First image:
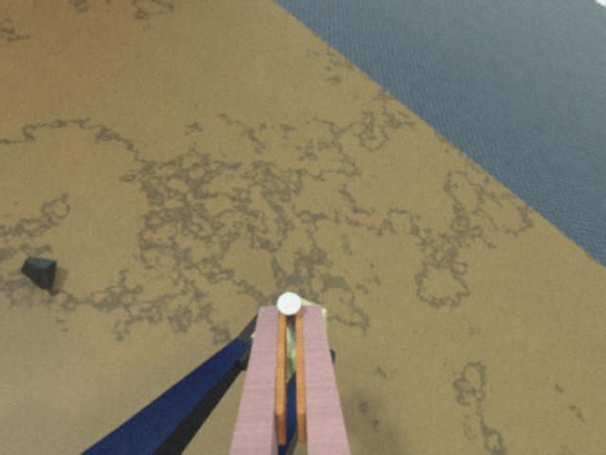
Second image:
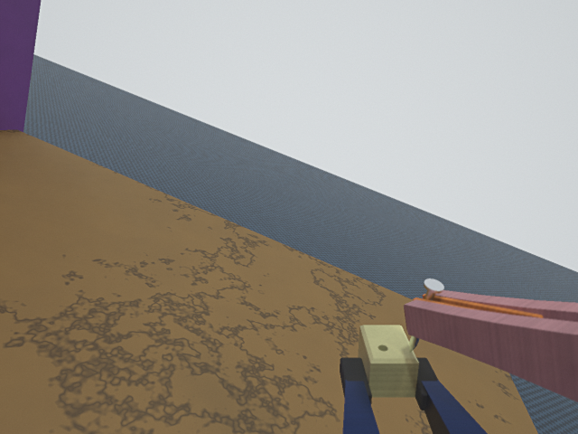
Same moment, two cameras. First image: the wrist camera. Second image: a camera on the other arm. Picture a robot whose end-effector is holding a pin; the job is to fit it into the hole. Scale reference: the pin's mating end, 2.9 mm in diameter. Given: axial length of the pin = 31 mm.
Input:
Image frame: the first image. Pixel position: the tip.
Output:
(293, 344)
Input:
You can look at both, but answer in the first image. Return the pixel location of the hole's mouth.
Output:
(276, 326)
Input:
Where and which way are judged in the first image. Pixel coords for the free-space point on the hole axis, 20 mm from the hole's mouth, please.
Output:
(271, 289)
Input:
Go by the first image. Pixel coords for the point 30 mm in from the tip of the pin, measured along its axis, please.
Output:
(289, 304)
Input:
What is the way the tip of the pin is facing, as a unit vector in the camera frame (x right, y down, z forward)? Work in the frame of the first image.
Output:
[0.02, 0.59, 0.80]
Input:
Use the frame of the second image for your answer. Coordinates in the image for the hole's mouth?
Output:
(383, 348)
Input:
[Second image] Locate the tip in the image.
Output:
(410, 352)
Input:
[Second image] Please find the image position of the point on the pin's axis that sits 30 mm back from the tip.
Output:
(433, 286)
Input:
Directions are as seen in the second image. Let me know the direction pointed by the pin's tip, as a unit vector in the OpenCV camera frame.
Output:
[-0.11, 0.87, 0.48]
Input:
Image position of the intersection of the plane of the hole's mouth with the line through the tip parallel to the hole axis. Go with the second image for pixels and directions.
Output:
(410, 353)
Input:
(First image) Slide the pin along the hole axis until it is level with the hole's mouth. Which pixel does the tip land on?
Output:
(293, 344)
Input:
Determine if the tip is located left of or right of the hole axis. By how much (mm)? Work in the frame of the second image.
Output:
right, 9.6 mm
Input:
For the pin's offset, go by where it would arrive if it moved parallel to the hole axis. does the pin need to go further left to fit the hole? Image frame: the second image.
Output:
yes
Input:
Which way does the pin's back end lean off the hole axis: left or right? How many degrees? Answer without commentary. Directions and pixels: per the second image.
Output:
right, 9°
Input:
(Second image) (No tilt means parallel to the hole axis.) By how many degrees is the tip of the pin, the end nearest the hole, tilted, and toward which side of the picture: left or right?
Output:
9° to the left
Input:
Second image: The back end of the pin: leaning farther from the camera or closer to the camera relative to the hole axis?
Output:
closer
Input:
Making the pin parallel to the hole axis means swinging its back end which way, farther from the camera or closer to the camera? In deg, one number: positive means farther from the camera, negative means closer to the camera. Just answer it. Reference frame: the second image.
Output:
8
